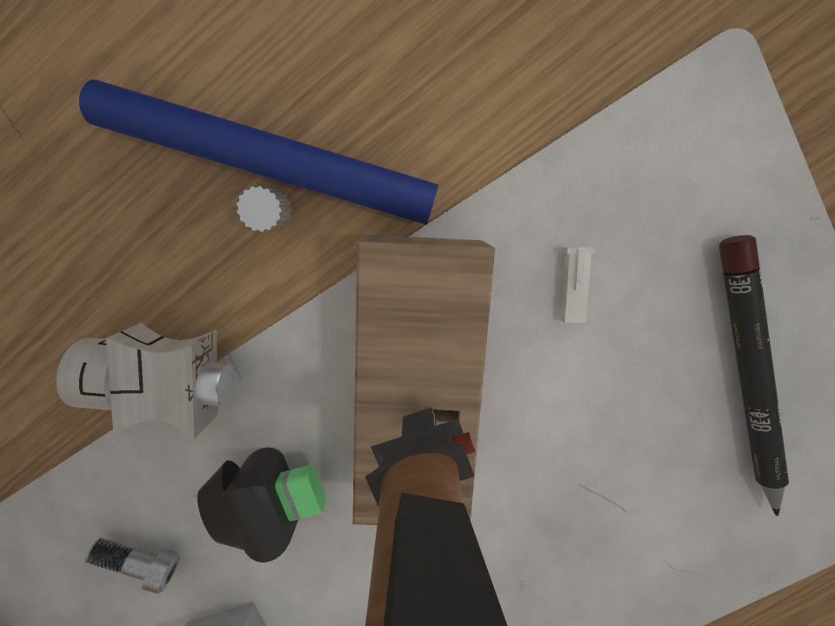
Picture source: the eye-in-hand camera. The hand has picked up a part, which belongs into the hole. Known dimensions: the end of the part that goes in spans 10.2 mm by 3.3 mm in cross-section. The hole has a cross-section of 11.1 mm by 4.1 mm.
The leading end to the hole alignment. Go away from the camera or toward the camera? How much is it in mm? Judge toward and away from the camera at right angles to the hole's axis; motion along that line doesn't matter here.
away, 1.1 mm
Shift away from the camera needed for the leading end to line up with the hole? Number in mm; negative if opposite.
1.1
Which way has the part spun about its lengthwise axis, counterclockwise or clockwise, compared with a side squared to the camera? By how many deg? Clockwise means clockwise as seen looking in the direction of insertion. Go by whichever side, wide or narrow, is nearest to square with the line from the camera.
counterclockwise, 19°
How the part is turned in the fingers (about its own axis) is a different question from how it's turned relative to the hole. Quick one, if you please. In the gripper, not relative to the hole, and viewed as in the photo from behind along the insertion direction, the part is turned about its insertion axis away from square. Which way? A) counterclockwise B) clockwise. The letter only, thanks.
A
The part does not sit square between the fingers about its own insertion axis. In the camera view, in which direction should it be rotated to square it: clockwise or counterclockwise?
Clockwise
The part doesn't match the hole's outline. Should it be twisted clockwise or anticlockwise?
clockwise
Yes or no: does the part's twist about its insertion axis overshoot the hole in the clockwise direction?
No
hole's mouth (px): (441, 416)
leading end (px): (419, 415)
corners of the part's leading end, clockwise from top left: (403, 416), (431, 407), (434, 415), (406, 424)
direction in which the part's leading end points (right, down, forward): [0.00, -0.24, 0.97]
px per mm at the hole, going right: 3.0
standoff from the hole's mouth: 0.9 mm
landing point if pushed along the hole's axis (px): (419, 414)
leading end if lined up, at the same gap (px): (442, 417)
